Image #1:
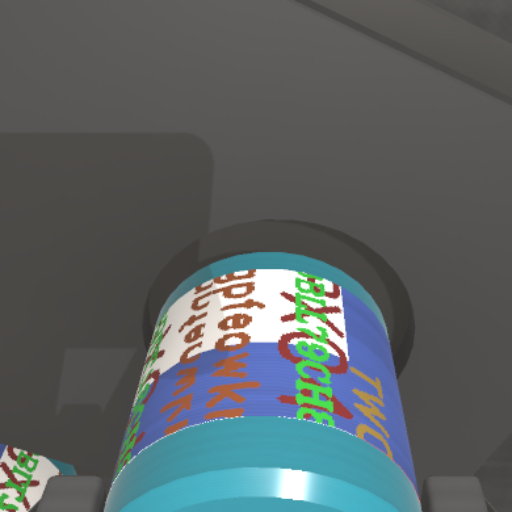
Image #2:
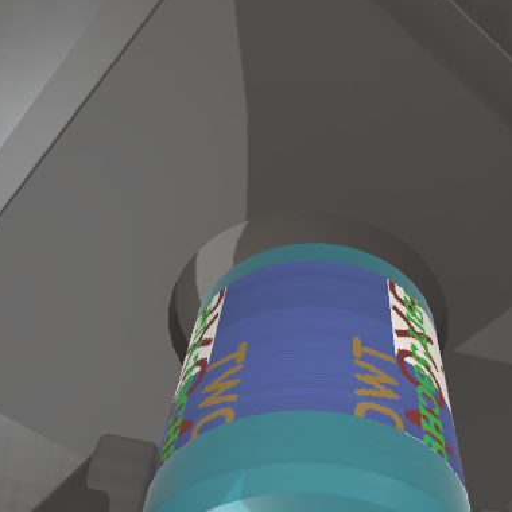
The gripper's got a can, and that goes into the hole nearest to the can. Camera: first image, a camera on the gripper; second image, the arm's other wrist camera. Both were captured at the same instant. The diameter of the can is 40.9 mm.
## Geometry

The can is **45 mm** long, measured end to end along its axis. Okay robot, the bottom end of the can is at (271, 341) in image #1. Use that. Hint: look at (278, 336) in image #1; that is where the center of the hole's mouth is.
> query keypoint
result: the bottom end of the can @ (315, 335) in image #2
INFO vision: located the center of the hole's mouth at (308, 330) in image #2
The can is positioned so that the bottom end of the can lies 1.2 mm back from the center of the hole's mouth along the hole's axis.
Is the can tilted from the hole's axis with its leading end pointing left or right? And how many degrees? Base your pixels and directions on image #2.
0°
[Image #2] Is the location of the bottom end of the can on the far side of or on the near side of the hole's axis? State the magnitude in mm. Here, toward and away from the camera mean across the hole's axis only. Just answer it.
0.0 mm
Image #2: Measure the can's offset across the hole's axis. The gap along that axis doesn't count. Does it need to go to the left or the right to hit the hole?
left
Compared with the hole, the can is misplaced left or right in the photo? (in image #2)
Right
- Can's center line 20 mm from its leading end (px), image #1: (268, 430)
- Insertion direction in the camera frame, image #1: [0.00, -0.48, 0.88]
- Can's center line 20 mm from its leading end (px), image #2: (312, 426)
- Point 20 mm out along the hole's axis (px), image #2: (303, 420)
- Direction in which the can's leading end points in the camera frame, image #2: [0.00, -0.48, 0.88]
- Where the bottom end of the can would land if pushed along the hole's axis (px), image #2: (316, 331)
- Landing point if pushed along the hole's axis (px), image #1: (271, 337)
